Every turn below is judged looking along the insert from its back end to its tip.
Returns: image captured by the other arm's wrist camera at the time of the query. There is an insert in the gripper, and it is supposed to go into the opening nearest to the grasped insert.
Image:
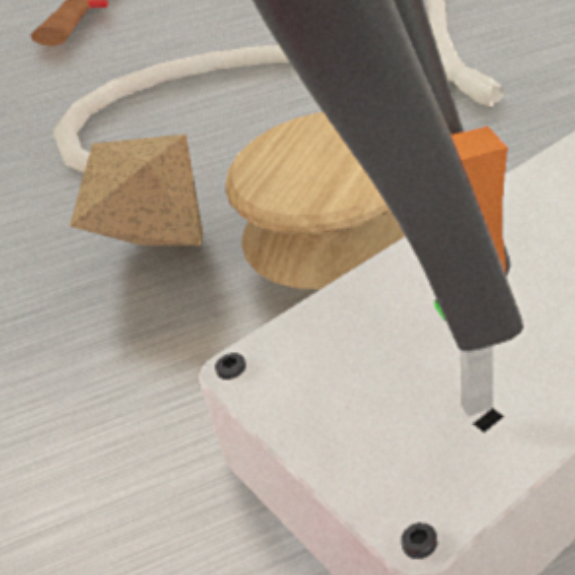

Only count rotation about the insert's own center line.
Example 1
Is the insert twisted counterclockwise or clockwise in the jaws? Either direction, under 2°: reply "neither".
counterclockwise
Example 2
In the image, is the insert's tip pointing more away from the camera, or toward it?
away
